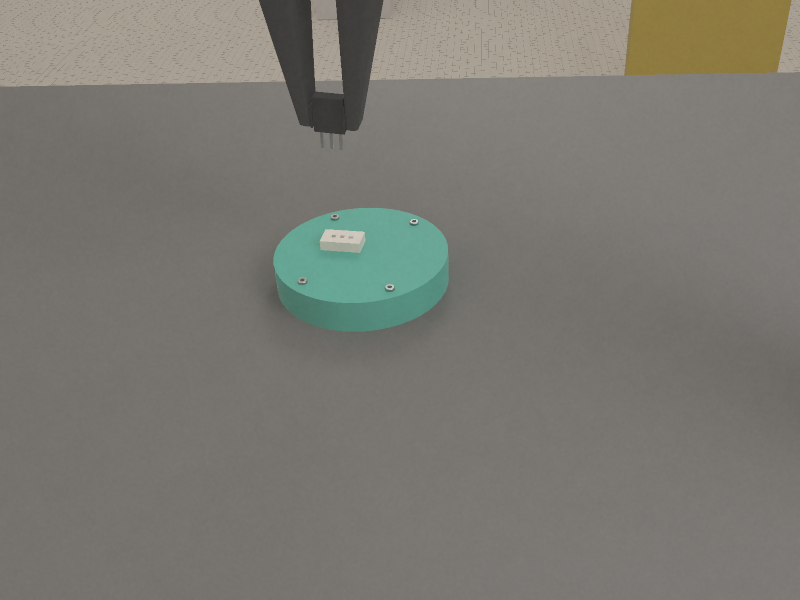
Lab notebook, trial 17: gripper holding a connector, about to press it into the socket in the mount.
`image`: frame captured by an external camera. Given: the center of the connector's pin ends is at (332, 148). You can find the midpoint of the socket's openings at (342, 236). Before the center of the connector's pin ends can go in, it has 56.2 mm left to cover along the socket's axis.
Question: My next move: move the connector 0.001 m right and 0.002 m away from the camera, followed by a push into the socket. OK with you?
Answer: Not yet. Swing the connector's top 7° away from the camera, pivoting on its leading end. Then make that move, and guide it straight in.
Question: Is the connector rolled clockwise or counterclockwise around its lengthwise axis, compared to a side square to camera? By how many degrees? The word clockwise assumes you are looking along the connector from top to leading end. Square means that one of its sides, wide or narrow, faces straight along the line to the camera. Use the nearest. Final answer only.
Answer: clockwise, 17°
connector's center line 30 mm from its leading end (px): (328, 97)
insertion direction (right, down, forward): [0.05, 0.81, 0.58]
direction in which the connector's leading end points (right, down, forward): [0.01, 0.74, 0.67]
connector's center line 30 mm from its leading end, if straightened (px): (326, 94)
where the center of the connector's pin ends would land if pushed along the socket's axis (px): (341, 238)
